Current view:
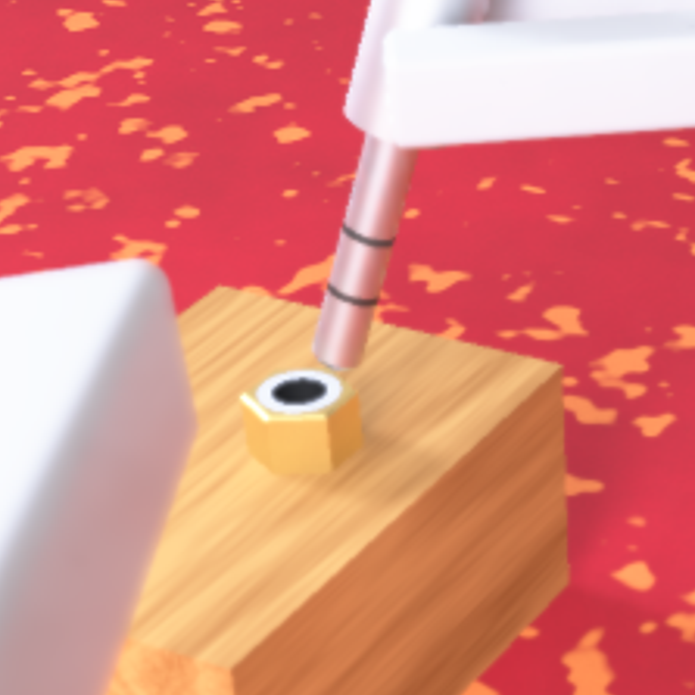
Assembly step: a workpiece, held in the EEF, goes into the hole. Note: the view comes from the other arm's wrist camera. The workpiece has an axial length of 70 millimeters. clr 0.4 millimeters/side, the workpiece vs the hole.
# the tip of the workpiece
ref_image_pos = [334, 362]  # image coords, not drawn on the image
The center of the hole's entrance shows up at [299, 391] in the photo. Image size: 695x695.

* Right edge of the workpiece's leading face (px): [352, 366]
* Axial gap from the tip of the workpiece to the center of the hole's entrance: 4 mm
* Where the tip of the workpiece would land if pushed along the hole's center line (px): [337, 392]
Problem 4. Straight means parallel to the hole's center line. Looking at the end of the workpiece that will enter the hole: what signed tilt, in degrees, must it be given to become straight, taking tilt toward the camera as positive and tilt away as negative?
-2°
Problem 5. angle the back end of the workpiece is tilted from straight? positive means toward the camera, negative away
-2°
